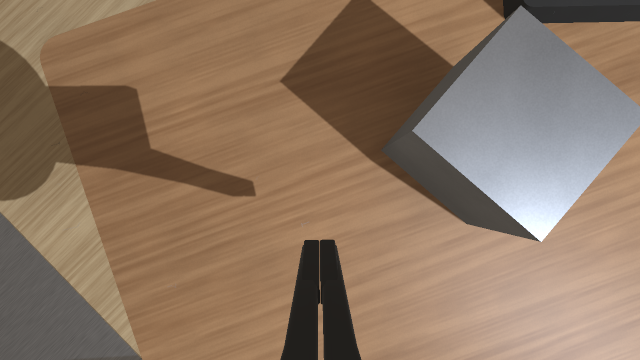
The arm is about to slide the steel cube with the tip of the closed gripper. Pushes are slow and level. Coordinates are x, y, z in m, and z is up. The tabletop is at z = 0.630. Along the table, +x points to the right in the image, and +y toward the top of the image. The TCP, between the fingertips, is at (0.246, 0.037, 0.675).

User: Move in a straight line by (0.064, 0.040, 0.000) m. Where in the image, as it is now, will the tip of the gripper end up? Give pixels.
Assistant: (474, 151)

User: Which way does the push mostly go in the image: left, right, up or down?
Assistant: right

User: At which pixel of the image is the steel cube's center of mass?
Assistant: (488, 135)

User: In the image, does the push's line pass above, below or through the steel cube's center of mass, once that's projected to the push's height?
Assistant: Through it

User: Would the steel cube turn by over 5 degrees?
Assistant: No

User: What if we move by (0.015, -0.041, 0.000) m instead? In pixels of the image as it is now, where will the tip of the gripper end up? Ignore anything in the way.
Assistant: (357, 349)

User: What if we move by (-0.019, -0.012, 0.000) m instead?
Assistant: (273, 277)
